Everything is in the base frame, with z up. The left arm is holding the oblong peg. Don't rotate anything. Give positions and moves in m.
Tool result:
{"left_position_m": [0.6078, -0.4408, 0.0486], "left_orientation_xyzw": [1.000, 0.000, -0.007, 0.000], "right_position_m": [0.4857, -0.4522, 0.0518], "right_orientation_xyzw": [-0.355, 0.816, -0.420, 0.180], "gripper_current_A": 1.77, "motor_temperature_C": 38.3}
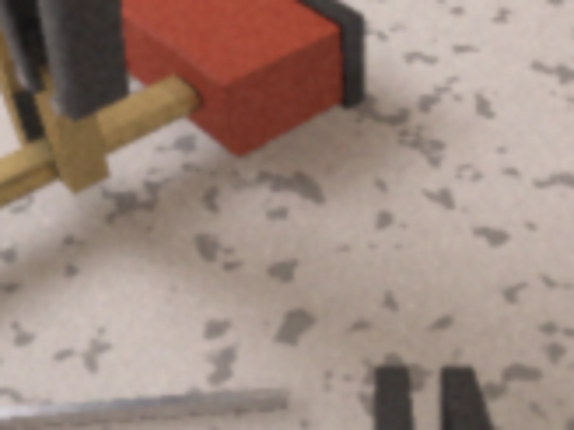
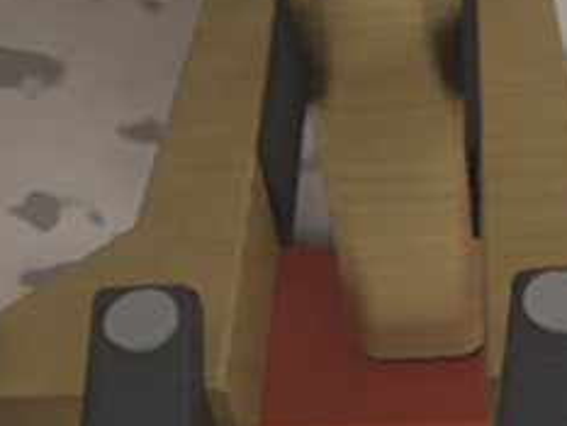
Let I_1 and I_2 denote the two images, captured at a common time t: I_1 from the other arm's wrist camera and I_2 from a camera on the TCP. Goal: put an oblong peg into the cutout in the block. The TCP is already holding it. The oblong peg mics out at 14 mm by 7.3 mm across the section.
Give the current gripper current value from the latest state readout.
1.77 A
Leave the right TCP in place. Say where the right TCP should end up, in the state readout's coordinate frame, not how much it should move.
[0.4857, -0.4522, 0.0518]
